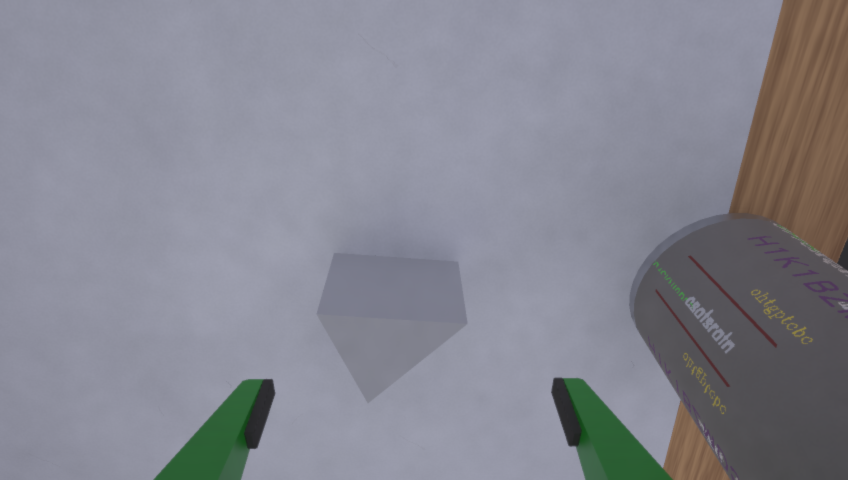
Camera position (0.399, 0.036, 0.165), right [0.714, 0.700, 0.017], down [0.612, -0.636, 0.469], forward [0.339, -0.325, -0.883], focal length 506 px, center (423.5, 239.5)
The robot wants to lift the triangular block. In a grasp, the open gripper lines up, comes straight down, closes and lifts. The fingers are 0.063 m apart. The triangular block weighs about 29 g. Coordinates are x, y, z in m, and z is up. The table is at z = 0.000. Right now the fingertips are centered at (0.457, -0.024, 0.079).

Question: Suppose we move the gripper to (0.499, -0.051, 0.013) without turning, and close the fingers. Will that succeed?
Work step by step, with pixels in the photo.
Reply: Open fingertips: (362, 354) and (524, 353)
Their height above the table: 0.013 m
Way in: clear.
The fingers overlap it by 0.026 m from their tips.
They only catch its edge, so the first finger pushes it aside.
Answer: No.
